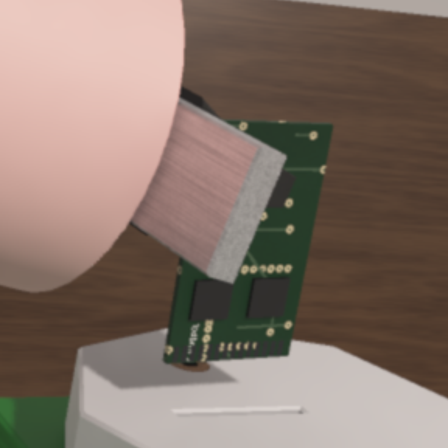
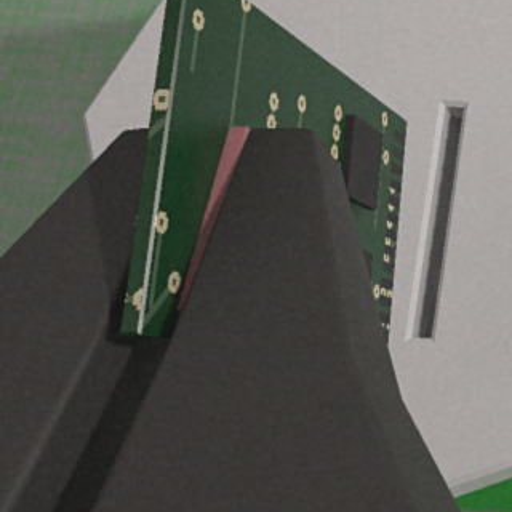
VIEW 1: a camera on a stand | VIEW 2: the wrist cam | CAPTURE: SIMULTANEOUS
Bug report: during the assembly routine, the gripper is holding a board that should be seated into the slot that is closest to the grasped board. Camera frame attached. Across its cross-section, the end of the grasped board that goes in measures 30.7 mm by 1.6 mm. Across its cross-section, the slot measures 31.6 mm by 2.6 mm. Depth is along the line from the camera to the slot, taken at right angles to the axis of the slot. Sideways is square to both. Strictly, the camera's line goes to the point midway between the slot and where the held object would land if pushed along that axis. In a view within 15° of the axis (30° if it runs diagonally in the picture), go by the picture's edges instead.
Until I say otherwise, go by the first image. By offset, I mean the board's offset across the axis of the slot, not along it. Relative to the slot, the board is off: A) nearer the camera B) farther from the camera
A
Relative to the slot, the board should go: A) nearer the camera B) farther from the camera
B
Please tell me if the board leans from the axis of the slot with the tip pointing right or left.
right
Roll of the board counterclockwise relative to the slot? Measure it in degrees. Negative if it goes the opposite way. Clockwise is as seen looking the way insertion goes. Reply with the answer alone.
3
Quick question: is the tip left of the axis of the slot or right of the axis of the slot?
left
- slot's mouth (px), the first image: (241, 411)
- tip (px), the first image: (226, 359)
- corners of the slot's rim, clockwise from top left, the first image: (174, 410), (300, 407), (306, 412), (179, 415)
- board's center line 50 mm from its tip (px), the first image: (268, 129)
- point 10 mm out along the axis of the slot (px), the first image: (250, 369)
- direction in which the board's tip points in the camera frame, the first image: [-0.18, 0.91, 0.38]
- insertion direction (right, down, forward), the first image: [-0.21, 0.91, 0.37]
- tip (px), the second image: (390, 243)
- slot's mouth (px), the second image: (437, 218)
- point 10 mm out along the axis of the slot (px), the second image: (412, 201)
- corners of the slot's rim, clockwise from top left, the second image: (444, 104), (462, 105), (429, 338), (410, 336)
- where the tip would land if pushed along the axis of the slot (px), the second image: (421, 259)
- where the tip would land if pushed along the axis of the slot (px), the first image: (216, 409)
